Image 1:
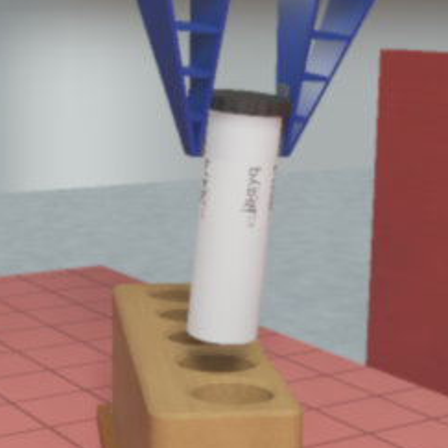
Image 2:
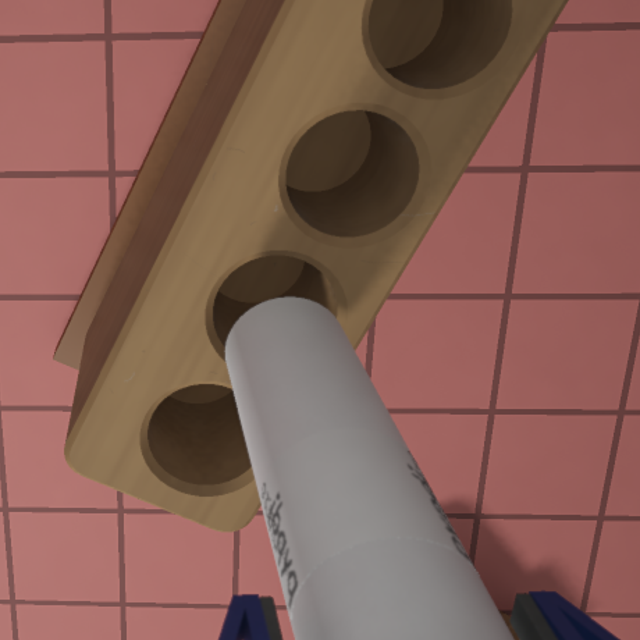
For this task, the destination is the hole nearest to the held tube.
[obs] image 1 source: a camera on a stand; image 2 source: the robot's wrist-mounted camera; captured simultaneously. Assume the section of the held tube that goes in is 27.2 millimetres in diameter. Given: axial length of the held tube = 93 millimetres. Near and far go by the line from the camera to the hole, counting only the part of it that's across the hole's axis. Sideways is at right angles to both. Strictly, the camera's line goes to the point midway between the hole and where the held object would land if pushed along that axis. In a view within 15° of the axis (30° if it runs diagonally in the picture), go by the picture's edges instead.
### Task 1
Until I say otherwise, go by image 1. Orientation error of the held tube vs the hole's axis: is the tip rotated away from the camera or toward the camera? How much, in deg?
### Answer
away, 2°

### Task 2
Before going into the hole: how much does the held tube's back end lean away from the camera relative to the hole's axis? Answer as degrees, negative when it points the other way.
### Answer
-2

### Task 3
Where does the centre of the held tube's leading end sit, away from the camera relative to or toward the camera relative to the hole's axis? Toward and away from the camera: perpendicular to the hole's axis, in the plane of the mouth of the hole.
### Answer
toward

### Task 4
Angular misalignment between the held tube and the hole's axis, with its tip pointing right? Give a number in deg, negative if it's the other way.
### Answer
-5

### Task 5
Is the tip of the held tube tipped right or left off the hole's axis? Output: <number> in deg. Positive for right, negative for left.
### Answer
-5
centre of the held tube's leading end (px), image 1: [221, 335]
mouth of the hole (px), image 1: [216, 360]
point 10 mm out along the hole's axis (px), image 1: [217, 335]
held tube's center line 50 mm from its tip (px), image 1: [235, 208]
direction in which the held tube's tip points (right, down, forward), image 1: [-0.10, 0.97, 0.23]
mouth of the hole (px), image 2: [275, 316]
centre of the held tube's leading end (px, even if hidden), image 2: [283, 347]
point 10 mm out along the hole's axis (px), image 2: [282, 335]
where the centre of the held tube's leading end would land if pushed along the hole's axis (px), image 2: [276, 326]
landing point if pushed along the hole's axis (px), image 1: [221, 361]

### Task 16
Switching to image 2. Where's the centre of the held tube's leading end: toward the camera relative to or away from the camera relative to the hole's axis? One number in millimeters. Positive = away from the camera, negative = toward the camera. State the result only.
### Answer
2.6

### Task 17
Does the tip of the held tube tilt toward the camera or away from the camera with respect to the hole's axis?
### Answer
toward

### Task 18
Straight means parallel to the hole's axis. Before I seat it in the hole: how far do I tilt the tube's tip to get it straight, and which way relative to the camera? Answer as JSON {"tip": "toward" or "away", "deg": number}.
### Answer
{"tip": "away", "deg": 5}
